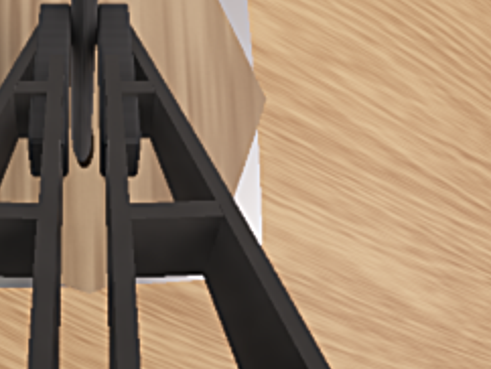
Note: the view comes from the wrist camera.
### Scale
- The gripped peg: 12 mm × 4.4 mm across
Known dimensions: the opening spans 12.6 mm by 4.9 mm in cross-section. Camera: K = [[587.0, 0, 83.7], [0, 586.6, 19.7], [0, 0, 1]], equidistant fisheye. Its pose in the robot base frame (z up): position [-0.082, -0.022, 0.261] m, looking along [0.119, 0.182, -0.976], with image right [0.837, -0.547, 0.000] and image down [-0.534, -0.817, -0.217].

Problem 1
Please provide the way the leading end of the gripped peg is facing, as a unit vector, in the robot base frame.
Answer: [-0.30, -0.43, -0.85]

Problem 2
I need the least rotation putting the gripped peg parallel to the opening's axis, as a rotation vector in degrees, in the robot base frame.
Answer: [26, -18, 0]

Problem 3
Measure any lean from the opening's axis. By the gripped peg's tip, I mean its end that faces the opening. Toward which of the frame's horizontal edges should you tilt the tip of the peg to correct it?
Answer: Toward the top edge

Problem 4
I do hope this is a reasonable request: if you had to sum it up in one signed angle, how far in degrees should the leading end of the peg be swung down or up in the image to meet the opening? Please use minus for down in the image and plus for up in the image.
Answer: +32°

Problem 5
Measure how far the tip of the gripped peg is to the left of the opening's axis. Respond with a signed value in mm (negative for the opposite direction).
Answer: 1

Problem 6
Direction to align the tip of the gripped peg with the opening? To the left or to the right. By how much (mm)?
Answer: 1 mm right

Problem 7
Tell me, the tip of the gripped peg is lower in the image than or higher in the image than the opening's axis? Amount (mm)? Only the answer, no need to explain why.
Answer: 1 mm higher

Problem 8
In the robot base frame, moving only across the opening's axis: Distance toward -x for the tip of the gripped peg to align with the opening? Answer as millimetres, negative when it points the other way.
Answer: 0
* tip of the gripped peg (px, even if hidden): (81, 138)
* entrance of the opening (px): (83, 141)
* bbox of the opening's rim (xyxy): [73, 115, 94, 168]
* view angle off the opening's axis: 1°
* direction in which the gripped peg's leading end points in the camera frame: [-0.02, 0.70, 0.71]
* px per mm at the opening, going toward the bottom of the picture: 4.3
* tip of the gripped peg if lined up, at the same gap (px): (83, 141)
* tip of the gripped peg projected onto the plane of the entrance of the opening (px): (81, 139)
